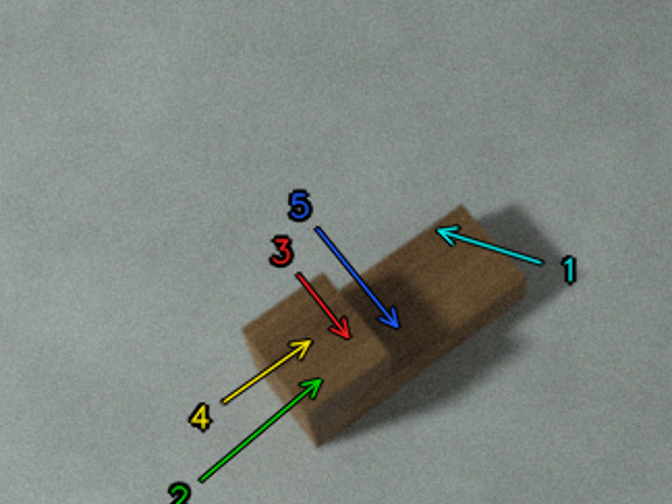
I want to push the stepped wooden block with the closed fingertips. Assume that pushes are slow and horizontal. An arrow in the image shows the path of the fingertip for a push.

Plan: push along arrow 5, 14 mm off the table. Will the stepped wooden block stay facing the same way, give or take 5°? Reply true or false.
false
